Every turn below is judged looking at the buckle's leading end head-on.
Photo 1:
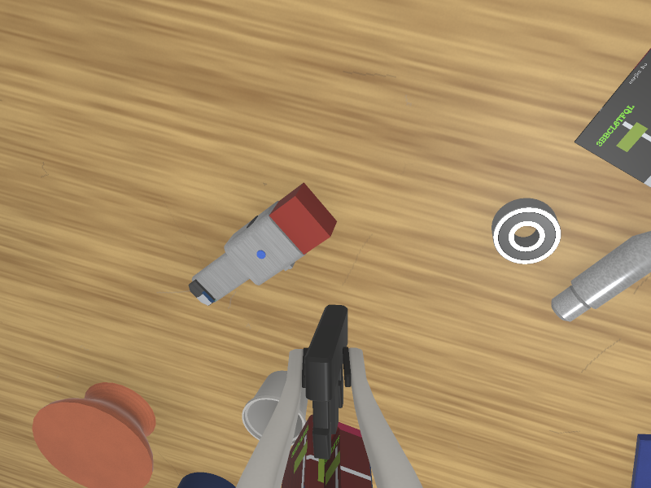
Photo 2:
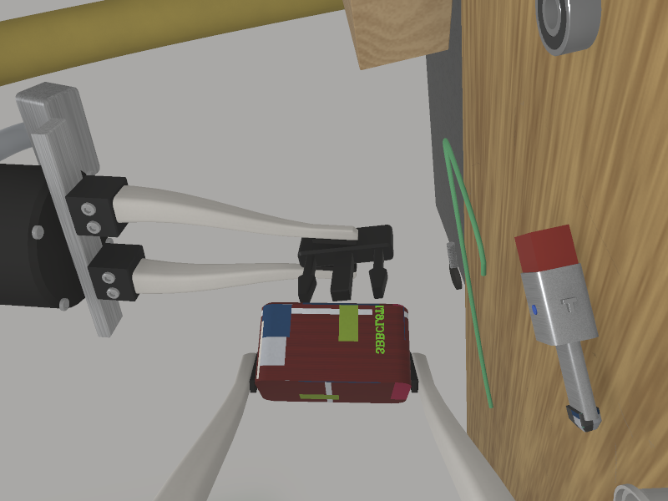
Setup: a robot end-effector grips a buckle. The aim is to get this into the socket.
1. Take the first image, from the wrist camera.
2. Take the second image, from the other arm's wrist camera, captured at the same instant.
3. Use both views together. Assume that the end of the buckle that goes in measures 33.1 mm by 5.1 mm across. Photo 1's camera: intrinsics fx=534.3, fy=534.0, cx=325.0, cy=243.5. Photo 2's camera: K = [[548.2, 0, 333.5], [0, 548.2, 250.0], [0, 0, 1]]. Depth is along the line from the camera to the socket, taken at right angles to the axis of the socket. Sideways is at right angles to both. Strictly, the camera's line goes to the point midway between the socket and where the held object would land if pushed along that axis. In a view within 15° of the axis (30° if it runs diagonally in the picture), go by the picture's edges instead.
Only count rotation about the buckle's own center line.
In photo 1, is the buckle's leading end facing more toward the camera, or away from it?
Away
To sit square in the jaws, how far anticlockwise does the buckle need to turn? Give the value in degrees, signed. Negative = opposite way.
-11
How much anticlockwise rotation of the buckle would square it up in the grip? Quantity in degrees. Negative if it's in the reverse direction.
-11
